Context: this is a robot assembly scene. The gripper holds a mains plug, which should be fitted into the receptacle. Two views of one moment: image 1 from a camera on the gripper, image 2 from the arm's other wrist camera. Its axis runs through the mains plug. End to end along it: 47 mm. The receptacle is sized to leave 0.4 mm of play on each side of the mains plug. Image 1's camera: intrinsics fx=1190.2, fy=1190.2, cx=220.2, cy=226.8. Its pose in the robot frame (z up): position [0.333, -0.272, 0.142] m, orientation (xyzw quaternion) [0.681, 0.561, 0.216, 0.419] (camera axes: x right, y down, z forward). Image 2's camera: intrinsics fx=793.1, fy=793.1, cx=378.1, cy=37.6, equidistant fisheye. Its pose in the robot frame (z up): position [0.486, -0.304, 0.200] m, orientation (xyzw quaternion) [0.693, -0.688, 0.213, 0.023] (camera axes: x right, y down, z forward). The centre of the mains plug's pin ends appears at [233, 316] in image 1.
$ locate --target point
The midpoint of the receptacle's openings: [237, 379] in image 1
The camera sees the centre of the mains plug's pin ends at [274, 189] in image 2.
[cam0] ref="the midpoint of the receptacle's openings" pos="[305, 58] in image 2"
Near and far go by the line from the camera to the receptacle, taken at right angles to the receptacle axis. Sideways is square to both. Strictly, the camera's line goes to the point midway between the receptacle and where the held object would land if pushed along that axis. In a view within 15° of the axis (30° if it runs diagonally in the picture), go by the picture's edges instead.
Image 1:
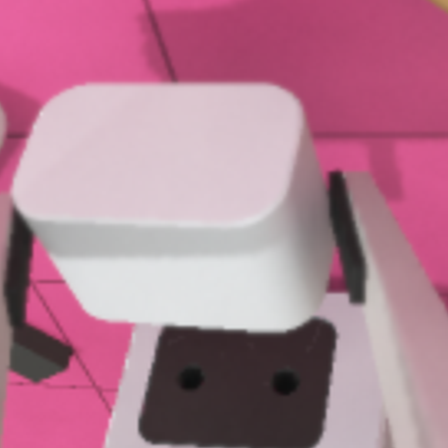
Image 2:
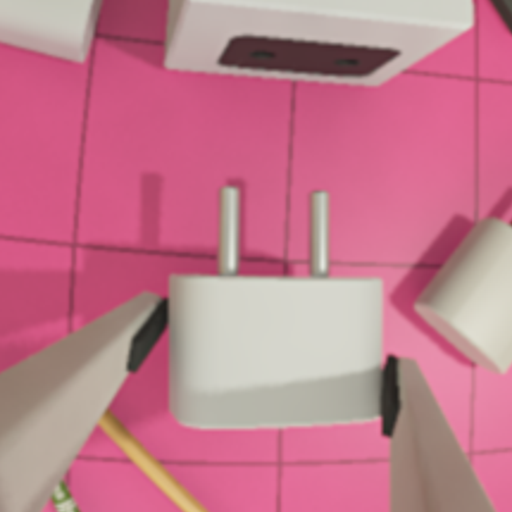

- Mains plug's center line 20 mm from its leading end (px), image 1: [203, 252]
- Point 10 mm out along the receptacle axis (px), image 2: [304, 103]
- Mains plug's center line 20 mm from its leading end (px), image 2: [274, 287]
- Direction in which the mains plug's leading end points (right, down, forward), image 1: [0.25, 0.56, 0.79]
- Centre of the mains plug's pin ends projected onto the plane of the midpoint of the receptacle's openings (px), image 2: [278, 52]

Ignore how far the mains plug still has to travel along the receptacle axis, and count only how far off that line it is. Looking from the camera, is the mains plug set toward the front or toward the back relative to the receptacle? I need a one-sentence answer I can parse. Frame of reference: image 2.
It is set toward the front.
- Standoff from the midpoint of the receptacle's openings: 29.0 mm

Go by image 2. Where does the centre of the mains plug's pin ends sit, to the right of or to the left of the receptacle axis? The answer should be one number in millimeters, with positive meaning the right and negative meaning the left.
-5.8

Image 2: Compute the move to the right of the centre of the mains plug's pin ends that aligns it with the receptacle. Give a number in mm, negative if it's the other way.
5.8

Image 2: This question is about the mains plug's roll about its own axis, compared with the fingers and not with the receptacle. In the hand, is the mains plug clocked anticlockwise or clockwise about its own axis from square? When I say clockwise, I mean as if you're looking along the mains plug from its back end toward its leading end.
Clockwise
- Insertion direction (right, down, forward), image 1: [0.24, 0.58, 0.78]
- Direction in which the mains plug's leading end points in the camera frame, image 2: [-0.01, -0.96, 0.29]
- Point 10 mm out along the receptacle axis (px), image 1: [225, 353]
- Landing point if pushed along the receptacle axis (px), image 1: [268, 396]

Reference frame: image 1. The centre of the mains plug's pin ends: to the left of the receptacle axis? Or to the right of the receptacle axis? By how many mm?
Right, 4.0 mm
